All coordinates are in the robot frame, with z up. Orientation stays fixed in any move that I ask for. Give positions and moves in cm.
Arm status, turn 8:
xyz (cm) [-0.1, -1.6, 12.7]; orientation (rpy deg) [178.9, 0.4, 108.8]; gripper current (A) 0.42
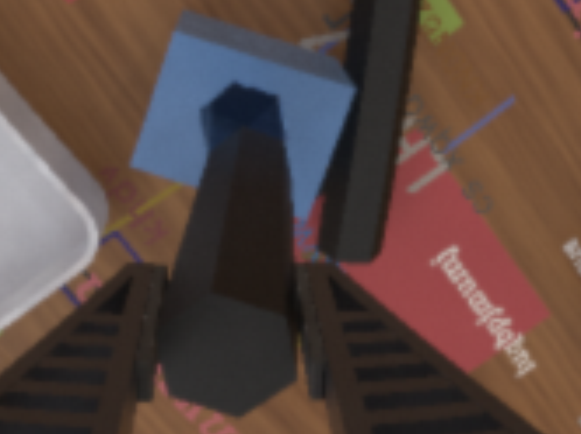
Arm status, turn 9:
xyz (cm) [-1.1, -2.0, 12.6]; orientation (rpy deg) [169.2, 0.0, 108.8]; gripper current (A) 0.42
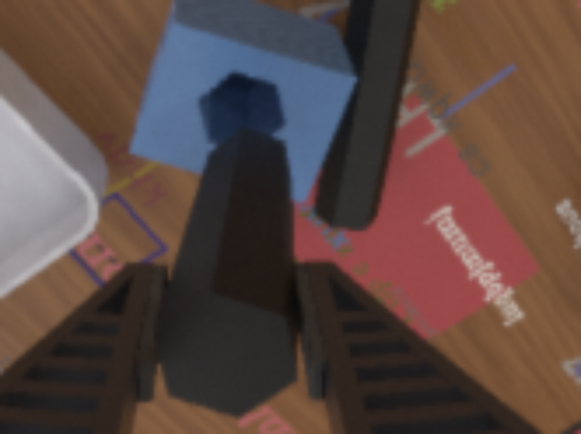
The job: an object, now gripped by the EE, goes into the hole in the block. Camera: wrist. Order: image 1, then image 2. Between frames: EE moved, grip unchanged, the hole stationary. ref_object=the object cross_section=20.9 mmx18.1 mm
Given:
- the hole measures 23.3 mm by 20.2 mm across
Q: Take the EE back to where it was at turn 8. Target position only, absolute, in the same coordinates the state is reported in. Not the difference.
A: [-0.1, -1.6, 12.7]

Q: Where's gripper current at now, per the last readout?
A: 0.42 A

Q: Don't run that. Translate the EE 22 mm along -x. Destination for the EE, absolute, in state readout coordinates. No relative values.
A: [-3.3, -2.0, 12.6]
